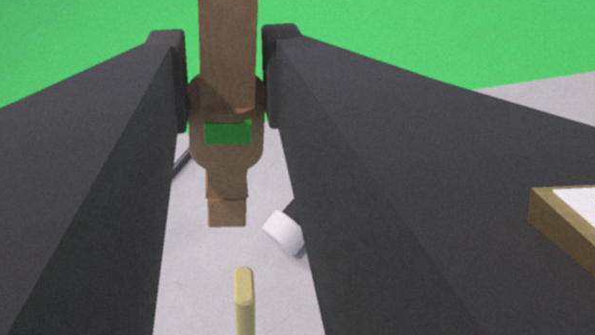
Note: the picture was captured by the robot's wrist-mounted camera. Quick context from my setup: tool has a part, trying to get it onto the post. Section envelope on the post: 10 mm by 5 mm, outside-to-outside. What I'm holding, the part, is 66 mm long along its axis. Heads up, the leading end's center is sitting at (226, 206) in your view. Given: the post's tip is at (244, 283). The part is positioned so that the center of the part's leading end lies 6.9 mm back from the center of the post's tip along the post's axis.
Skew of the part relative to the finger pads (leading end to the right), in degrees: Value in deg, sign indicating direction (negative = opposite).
-2
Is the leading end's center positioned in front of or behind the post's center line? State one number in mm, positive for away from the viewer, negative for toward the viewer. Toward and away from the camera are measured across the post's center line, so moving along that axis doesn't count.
17.6
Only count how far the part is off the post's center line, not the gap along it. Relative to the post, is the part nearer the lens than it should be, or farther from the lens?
Farther
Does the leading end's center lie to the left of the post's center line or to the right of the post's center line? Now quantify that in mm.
3.6 mm left
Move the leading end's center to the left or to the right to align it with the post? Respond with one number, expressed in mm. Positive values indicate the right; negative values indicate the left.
3.6
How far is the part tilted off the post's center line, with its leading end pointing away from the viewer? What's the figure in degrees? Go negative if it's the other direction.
-10
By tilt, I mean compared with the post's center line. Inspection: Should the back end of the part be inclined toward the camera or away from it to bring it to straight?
The back end should be inclined 10° toward the camera.
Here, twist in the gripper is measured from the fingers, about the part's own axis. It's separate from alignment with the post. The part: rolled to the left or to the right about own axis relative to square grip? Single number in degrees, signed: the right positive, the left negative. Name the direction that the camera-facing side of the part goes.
0
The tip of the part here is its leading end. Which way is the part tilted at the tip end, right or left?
Left
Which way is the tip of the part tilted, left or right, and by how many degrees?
Left, 2 degrees
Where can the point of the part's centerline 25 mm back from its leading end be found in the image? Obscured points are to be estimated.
(226, 129)
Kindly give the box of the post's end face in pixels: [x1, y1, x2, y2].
[236, 267, 251, 301]
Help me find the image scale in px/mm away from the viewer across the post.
3.9
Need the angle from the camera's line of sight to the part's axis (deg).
44
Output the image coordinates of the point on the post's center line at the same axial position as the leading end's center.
(243, 269)
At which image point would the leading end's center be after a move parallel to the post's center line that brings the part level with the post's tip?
(227, 221)
